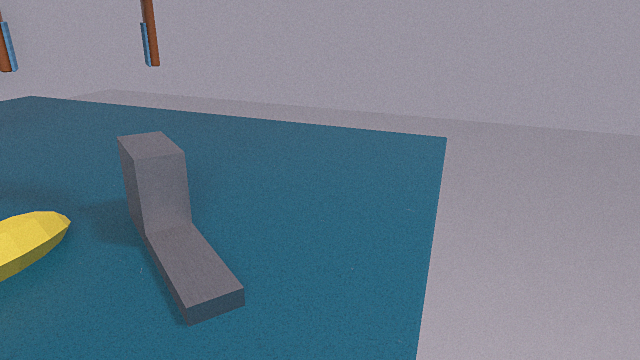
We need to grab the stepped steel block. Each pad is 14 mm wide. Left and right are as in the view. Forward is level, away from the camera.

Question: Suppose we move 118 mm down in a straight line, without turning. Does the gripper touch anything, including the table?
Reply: Yes
